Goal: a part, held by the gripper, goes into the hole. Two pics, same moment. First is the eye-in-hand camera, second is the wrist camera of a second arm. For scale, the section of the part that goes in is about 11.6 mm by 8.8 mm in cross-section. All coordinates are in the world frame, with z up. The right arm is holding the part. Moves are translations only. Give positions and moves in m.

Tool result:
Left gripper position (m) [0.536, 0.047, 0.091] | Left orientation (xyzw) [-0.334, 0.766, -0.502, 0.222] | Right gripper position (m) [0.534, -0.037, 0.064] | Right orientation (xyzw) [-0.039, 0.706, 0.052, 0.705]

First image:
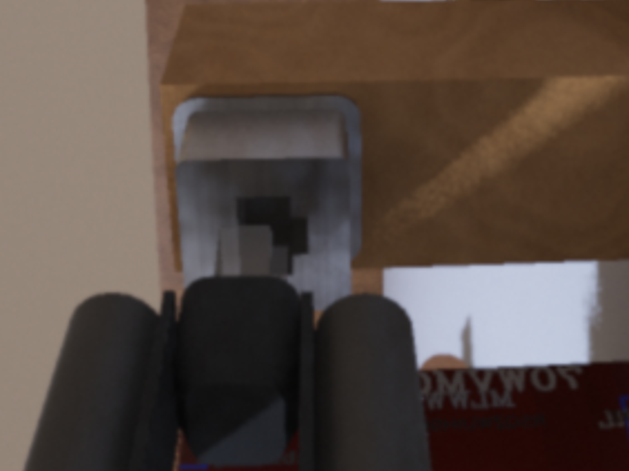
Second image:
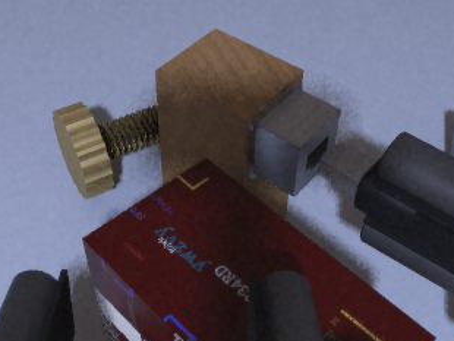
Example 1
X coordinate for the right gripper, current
0.534
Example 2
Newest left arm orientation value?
[-0.334, 0.766, -0.502, 0.222]
